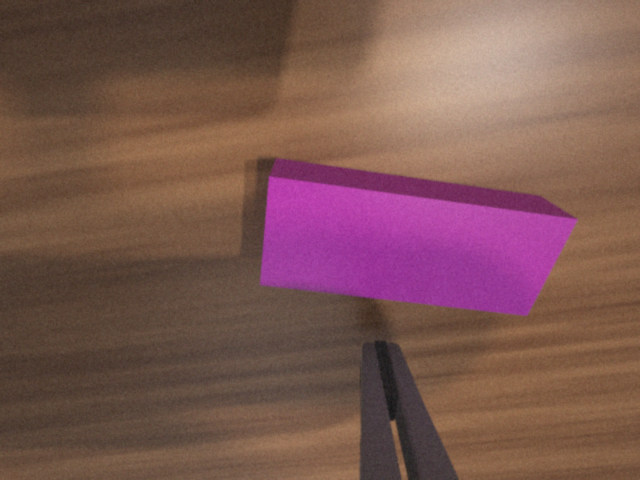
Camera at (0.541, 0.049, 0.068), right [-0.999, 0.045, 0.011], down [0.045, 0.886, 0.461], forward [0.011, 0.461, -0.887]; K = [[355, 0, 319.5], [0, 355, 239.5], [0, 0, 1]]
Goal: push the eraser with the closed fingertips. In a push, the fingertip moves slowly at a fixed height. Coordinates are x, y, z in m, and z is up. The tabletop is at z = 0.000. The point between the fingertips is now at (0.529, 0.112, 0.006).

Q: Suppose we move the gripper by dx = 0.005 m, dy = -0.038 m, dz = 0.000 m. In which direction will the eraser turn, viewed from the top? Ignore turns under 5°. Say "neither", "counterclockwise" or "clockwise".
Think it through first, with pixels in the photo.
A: The push goes from (378, 353) to (357, 205).
In the photo, it goes mostly up.
The center of mass is at (404, 238).
The push's line passes left of the center of mass.
Pushing up, left of the center of mass, turns it clockwise.
Answer: clockwise

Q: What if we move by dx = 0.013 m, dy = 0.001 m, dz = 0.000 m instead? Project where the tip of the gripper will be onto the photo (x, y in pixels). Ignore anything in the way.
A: (325, 357)
